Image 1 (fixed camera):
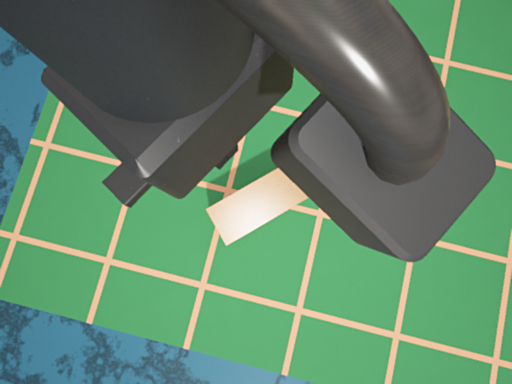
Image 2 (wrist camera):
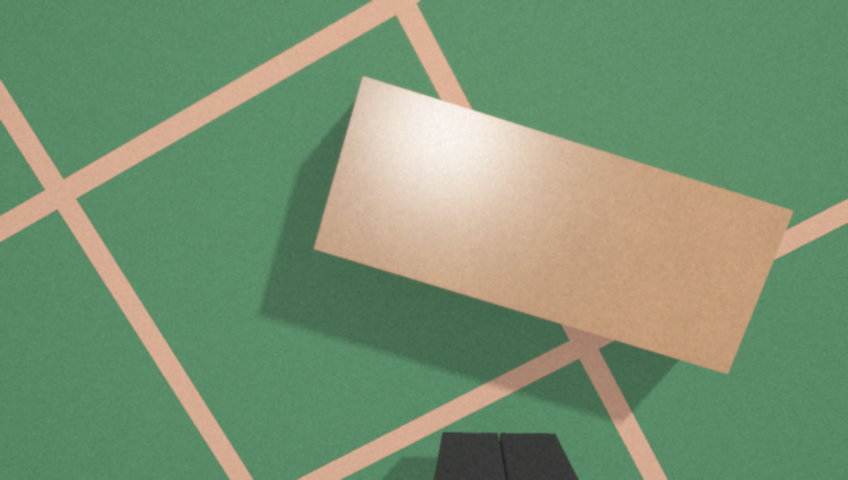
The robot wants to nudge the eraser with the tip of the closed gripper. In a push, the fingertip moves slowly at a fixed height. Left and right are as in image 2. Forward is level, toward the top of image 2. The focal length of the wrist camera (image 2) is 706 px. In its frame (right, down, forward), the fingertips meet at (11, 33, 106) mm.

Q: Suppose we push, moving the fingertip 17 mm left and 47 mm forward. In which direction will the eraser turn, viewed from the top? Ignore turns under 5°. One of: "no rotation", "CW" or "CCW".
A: CW

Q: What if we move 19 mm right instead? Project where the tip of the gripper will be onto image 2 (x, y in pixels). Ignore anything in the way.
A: (628, 460)

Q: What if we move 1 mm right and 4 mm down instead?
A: (504, 448)
